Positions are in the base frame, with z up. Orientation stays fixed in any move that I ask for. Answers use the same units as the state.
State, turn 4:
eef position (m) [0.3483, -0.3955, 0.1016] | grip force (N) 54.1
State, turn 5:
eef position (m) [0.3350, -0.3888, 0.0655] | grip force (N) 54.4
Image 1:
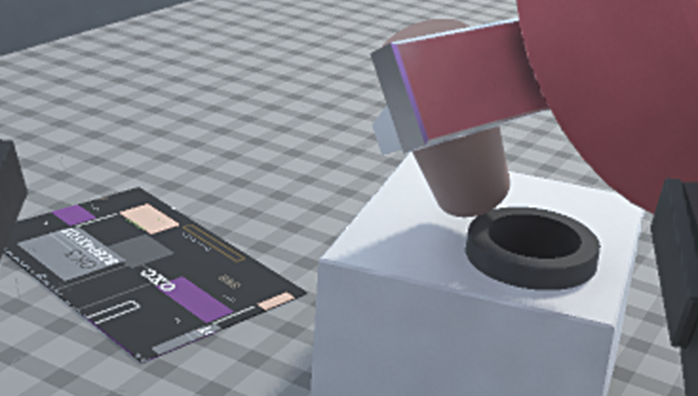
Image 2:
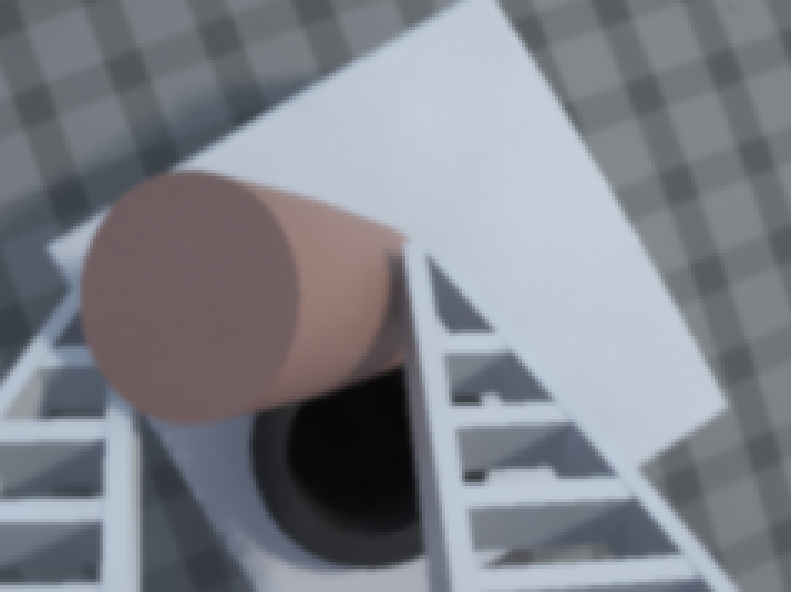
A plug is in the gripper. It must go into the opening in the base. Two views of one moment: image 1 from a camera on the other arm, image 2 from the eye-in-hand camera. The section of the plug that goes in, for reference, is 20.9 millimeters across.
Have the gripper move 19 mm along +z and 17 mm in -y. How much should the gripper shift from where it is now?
[0.0000, -0.0170, 0.0190]
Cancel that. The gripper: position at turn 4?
[0.3483, -0.3955, 0.1016]
